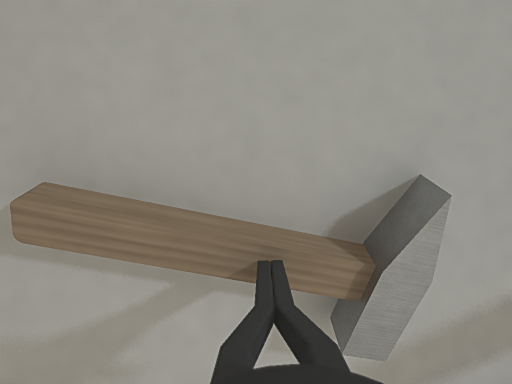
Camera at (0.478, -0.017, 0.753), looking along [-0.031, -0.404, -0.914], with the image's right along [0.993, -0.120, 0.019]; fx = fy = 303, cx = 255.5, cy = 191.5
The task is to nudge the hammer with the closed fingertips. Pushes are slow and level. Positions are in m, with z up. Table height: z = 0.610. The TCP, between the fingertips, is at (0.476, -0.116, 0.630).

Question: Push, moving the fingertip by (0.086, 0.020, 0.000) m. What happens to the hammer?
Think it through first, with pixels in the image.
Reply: The push goes from (270, 270) to (447, 217).
In the image, it goes mostly right.
The center of mass is at (365, 281). Projected to the push's height, it's at (370, 290).
The push's line passes above the center of mass.
Pushing right, above the center of mass, turns it clockwise.
Answer: It slides, and turns clockwise by about 15° (seen from above).

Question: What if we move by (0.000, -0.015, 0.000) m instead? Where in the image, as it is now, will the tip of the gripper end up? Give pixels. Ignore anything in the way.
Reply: (272, 293)

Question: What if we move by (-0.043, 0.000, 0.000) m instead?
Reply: (185, 280)
